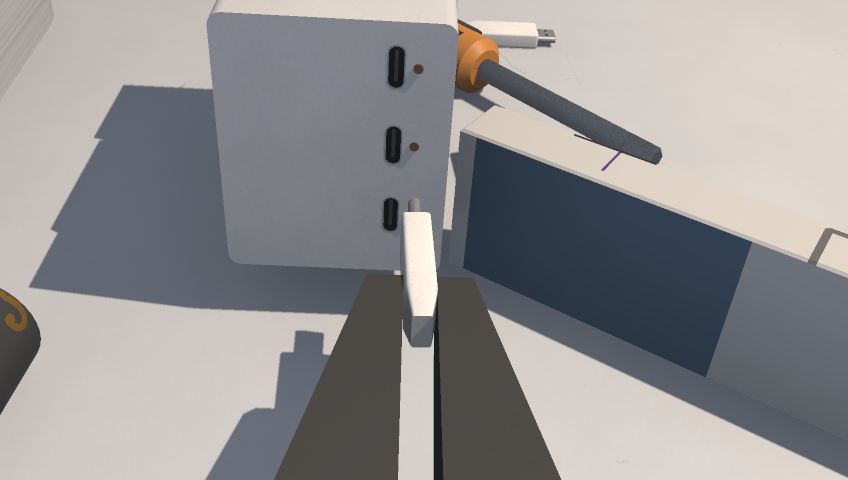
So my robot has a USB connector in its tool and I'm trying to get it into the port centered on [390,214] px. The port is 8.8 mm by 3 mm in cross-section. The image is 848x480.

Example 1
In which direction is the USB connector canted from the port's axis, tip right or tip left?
left
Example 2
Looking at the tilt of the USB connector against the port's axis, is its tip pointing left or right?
left
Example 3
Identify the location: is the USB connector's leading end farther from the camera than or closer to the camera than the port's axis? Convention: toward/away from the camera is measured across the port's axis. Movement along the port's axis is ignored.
closer
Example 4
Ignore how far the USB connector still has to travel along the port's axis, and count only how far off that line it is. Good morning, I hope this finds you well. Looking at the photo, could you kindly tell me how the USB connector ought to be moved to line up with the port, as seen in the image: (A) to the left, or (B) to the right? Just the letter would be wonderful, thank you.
A
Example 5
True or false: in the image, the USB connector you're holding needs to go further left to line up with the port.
True
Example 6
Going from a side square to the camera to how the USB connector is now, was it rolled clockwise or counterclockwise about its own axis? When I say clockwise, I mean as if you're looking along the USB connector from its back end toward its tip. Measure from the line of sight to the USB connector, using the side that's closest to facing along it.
clockwise
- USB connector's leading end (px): (413, 213)
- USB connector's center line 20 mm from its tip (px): (417, 274)
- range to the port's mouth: 19.8 cm
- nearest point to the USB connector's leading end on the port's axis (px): (389, 236)
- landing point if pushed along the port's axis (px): (413, 192)
